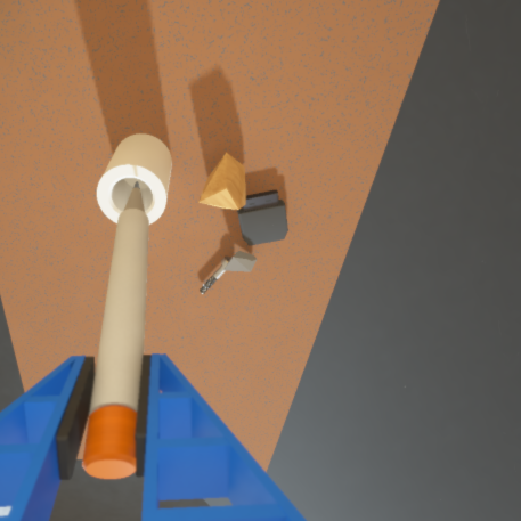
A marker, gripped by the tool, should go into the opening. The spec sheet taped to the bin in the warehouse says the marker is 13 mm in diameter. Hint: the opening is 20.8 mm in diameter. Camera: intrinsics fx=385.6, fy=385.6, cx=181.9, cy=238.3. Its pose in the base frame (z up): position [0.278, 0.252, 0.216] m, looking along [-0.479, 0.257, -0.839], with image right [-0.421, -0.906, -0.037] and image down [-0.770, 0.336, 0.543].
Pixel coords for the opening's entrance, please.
[131, 197]
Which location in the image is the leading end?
[137, 182]
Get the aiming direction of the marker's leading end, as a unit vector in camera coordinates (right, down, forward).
[-0.04, -0.64, 0.77]
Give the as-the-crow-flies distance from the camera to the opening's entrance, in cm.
19.3 cm
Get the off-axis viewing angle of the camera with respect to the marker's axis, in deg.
31°
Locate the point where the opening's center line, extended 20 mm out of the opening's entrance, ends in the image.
[125, 217]
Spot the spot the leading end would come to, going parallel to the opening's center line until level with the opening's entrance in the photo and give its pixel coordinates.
[137, 181]
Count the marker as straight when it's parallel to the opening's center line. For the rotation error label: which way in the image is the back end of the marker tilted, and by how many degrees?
Right, 7°
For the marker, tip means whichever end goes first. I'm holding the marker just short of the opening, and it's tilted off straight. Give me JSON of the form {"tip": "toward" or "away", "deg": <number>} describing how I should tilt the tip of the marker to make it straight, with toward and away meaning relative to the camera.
{"tip": "away", "deg": 5}
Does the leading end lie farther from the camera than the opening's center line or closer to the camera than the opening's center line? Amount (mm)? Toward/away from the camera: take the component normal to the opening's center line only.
closer, 9.5 mm
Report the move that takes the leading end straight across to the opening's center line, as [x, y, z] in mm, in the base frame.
[-6.5, 6.8, 0.0]
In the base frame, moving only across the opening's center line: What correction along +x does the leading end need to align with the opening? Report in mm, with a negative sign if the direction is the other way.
-6.5
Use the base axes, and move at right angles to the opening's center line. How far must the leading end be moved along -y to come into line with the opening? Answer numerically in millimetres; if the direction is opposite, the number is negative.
-6.8
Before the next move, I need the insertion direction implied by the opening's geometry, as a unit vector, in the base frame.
[0.00, 0.00, -1.00]
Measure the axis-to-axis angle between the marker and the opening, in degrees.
8°
